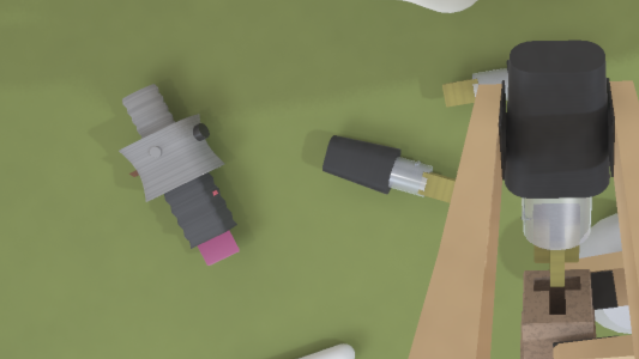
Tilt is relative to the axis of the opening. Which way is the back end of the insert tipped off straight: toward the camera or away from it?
The back end is tipped toward the camera.
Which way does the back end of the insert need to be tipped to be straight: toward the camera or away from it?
The back end needs to be tipped away from the camera.
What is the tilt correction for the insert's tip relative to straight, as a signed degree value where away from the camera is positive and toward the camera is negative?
-6°
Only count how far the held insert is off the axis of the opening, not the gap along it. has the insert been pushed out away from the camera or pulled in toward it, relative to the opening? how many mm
pushed out away from the camera, 5.2 mm
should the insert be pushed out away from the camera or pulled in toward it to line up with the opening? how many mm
pulled in toward the camera, 5.2 mm
